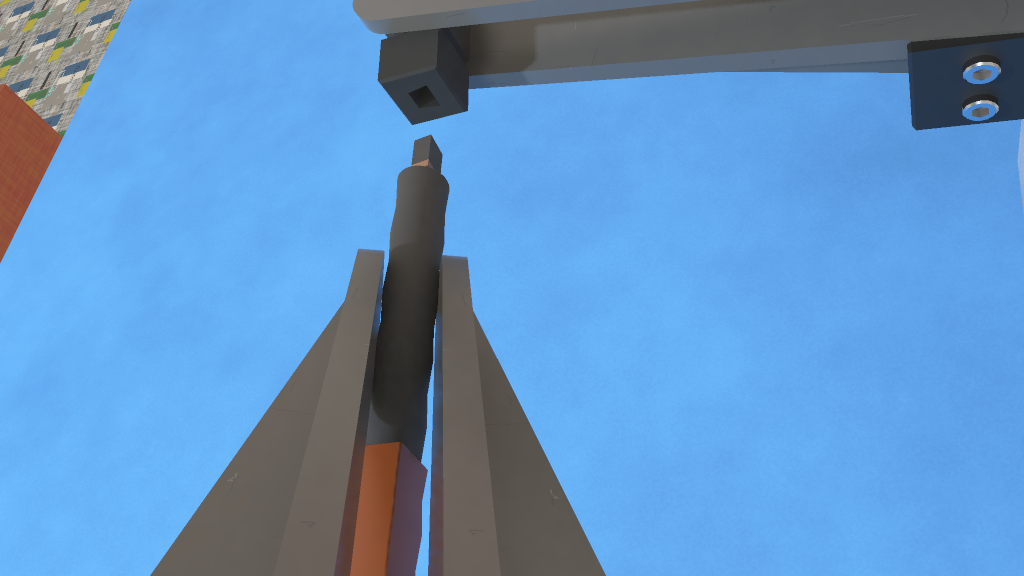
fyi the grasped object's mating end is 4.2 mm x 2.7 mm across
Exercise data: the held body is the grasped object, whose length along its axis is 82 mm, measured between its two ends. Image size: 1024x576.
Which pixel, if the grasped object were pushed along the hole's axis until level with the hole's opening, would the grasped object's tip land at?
(431, 84)
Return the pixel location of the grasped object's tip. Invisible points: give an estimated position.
(428, 145)
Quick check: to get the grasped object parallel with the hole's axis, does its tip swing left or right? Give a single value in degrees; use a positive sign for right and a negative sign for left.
-3
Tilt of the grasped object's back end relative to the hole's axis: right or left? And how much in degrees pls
left, 3°
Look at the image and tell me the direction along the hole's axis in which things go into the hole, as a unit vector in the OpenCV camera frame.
[0.00, -0.88, 0.48]
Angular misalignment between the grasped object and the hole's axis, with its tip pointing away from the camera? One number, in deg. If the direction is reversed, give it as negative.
5
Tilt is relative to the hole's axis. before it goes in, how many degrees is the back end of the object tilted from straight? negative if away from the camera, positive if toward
+5°
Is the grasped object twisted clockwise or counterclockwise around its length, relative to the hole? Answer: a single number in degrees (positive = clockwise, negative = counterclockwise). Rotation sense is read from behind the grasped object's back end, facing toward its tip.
3
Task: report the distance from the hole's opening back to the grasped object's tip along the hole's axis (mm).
10.8 mm
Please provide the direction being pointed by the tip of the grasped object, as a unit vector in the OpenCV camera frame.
[0.04, -0.83, 0.56]
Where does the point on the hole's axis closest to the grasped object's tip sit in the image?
(420, 158)
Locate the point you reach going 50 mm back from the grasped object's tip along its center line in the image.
(388, 486)
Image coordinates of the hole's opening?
(423, 98)
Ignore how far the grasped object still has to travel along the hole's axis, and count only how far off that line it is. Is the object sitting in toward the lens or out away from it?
in
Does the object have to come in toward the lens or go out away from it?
out
